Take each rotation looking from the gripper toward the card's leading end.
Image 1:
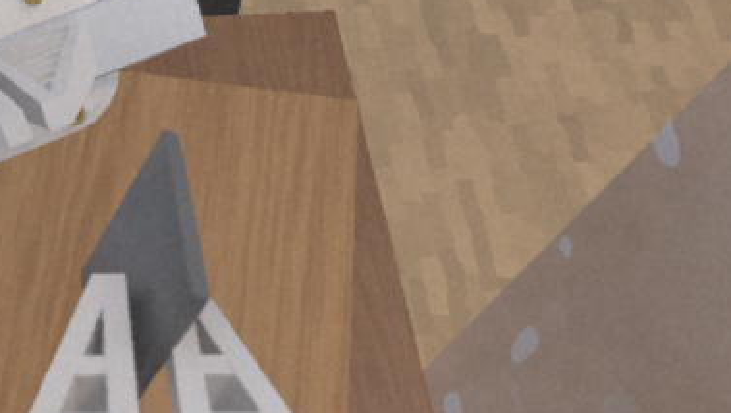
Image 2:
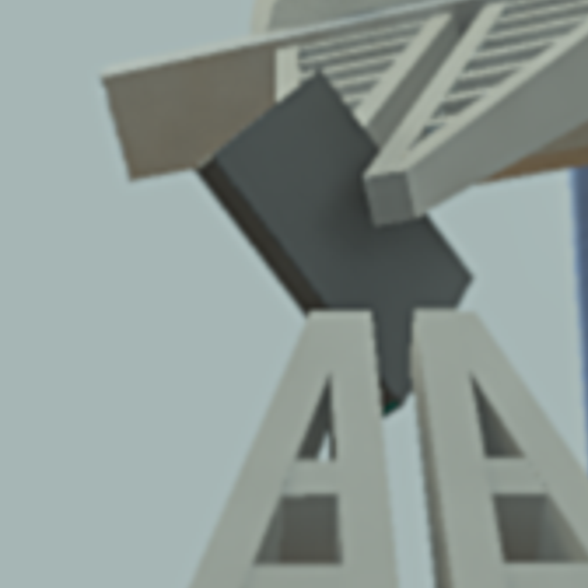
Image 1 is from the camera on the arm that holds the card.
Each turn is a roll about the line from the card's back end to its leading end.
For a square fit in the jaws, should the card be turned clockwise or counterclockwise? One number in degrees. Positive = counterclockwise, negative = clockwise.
24

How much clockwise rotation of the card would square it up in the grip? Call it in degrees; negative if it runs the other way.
-24

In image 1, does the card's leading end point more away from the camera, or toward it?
away
